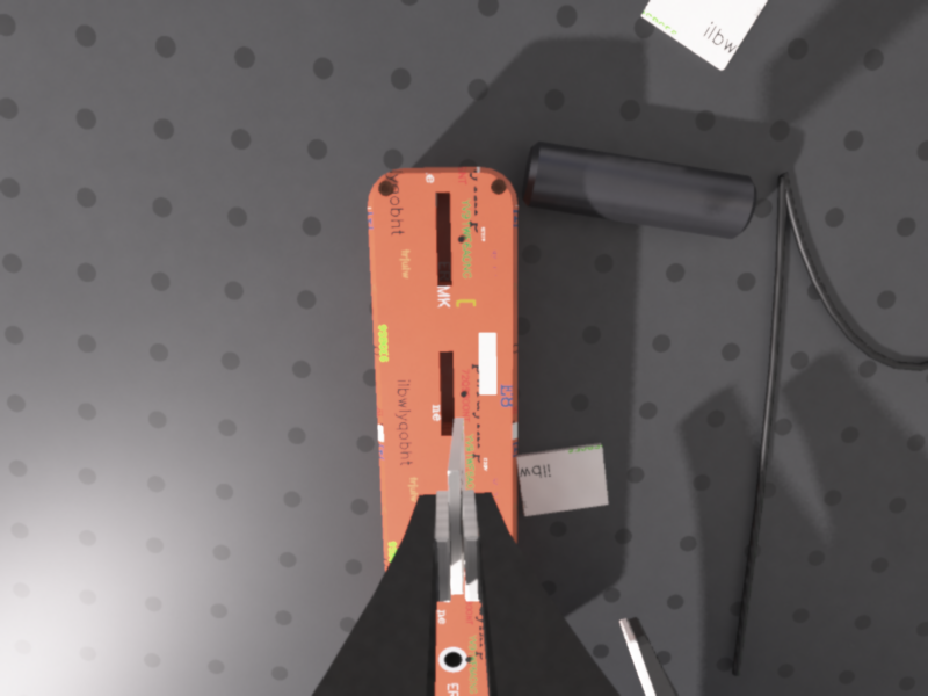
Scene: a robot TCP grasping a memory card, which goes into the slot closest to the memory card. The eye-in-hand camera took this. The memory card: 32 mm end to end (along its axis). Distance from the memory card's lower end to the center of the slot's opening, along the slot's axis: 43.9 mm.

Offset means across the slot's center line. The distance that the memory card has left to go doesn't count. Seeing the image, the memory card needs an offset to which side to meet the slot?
The left

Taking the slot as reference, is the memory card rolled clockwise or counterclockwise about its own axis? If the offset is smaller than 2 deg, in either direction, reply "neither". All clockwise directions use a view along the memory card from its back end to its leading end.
neither

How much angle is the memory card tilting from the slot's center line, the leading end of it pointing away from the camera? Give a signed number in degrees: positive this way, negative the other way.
+1

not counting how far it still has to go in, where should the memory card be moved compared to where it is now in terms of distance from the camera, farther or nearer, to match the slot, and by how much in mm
nearer, 4.7 mm

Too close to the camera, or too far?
Too far.

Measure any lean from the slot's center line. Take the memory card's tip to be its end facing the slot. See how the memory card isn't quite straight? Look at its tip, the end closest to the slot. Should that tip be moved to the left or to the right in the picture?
Left

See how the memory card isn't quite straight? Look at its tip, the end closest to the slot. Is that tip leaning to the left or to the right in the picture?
Right

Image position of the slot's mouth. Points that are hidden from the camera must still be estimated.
(447, 394)

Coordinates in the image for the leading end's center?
(460, 467)

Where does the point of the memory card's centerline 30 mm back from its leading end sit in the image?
(455, 528)

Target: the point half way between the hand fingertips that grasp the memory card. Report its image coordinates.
(456, 517)

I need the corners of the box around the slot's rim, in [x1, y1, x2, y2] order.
[438, 351, 455, 436]

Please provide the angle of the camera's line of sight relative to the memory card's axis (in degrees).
21 deg

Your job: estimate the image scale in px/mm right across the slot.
3.4

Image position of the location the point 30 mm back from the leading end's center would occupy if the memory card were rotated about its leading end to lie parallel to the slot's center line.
(460, 532)

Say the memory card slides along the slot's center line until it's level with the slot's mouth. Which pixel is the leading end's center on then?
(460, 409)
